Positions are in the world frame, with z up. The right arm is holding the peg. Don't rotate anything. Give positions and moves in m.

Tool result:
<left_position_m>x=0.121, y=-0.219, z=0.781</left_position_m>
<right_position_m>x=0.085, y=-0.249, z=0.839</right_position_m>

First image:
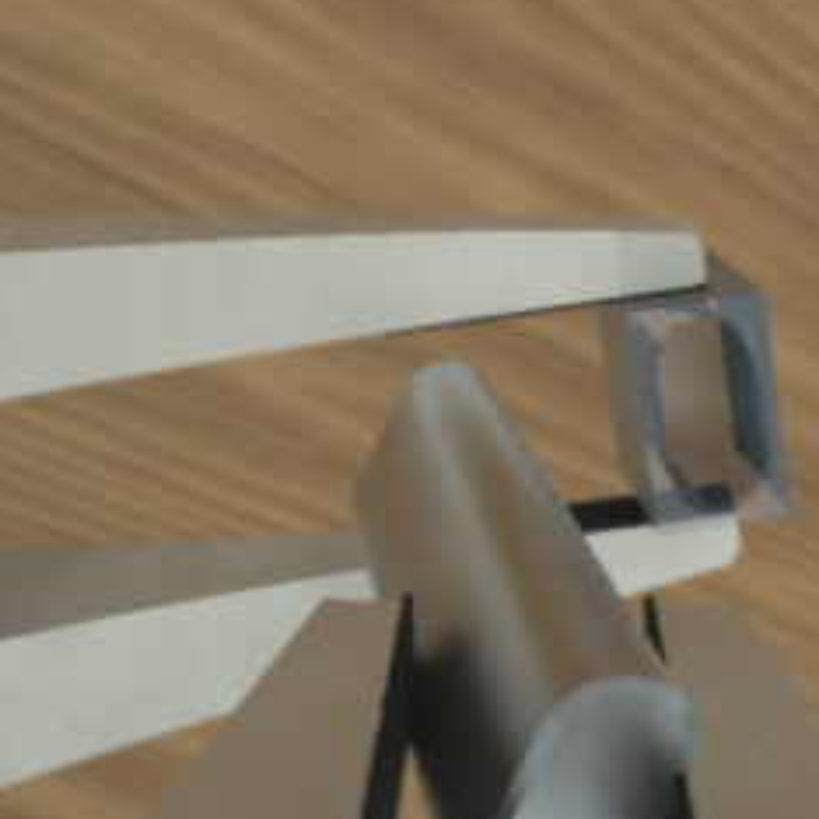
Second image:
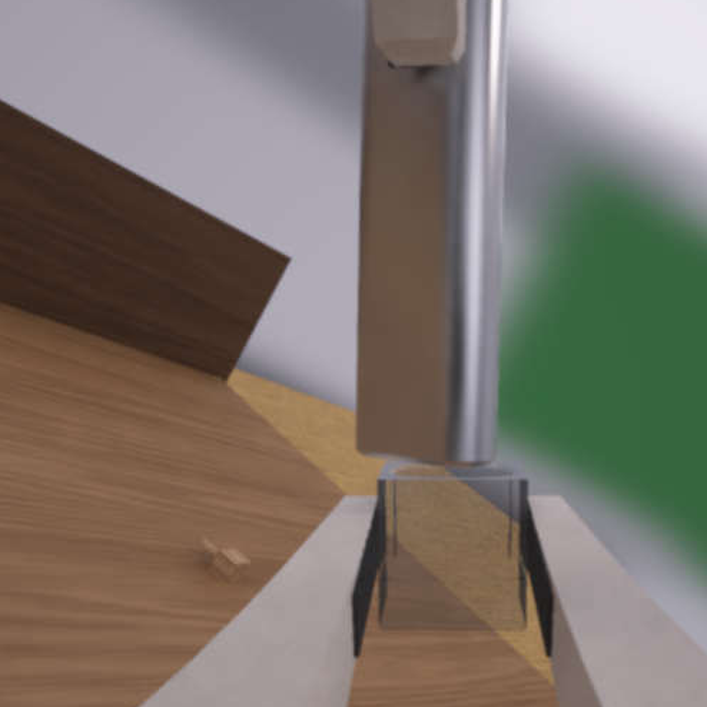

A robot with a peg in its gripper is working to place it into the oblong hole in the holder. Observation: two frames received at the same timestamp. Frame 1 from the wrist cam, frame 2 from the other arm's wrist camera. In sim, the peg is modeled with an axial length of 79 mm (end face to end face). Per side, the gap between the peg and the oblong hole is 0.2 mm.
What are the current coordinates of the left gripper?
x=0.121, y=-0.219, z=0.781
